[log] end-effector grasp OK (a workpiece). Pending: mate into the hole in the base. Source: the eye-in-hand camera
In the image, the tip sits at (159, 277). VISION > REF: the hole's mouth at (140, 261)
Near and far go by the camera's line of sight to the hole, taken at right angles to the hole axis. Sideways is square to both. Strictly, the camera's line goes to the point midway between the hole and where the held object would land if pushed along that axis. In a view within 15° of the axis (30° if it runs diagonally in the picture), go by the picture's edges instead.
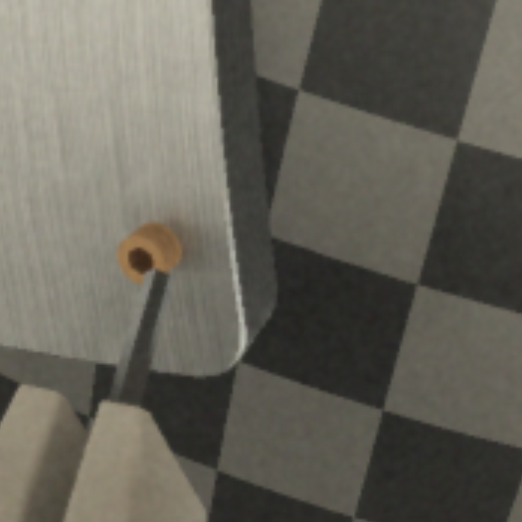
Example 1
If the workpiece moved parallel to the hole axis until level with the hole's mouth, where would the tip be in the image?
(169, 268)

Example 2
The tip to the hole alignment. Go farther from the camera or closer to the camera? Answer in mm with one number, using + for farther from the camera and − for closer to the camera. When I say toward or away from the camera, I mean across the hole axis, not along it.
2.3

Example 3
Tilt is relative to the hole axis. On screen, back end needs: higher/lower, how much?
Higher, 20°

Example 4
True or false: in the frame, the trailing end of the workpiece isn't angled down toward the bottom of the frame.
False

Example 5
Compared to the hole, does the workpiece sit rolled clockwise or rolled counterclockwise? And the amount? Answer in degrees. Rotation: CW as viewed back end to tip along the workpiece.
Unclear from this view: somewhere between 24° clockwise and 7° counterclockwise. A closer look or another angle would help.
